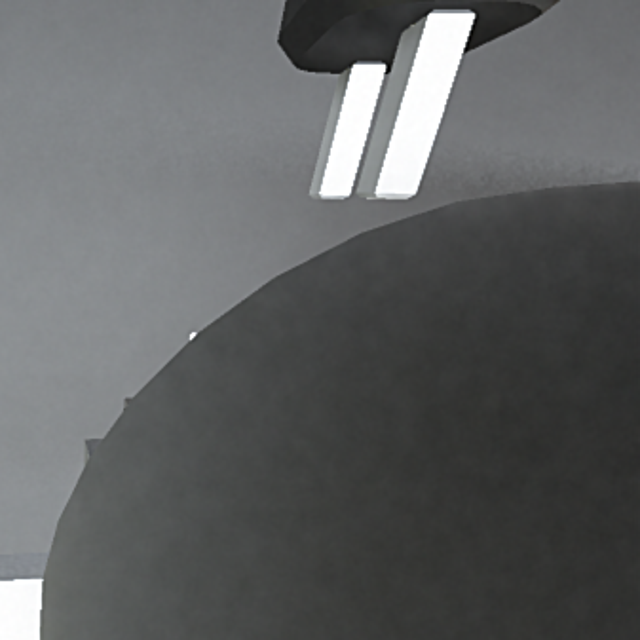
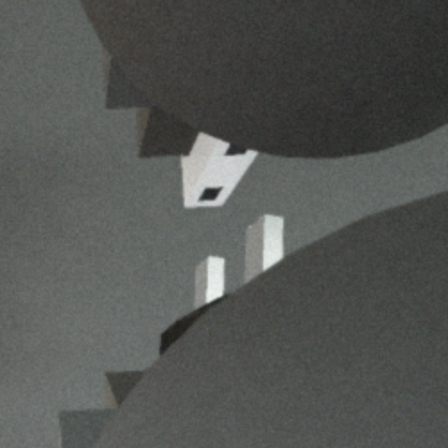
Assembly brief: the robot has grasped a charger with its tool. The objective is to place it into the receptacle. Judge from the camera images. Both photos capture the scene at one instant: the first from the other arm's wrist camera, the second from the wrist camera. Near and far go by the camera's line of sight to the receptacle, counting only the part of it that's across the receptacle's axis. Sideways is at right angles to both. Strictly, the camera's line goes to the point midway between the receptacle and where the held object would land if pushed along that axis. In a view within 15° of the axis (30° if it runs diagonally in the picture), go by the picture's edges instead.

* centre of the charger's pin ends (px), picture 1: [351, 198]
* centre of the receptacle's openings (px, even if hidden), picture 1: [245, 355]
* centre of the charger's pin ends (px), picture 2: [234, 243]
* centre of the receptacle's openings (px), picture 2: [223, 172]
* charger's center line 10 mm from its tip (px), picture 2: [232, 286]
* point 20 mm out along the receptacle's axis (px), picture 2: [228, 247]
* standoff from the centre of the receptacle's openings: 25.8 mm
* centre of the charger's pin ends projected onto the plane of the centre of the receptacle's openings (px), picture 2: [227, 132]
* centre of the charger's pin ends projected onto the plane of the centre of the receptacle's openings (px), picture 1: [314, 382]
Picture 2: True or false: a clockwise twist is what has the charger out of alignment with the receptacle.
True
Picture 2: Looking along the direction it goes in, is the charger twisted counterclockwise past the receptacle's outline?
No.
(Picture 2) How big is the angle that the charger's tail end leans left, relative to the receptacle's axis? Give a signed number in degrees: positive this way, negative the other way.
5
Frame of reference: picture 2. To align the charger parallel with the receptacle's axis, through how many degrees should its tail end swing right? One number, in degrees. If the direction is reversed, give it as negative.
5
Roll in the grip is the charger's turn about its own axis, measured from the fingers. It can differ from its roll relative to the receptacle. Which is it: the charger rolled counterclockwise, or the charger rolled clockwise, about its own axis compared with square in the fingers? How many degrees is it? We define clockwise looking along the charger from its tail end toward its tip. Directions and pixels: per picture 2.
clockwise, 11°
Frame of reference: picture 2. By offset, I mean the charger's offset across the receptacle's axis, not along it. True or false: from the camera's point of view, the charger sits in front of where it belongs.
True
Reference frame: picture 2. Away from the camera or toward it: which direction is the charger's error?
Toward the camera.
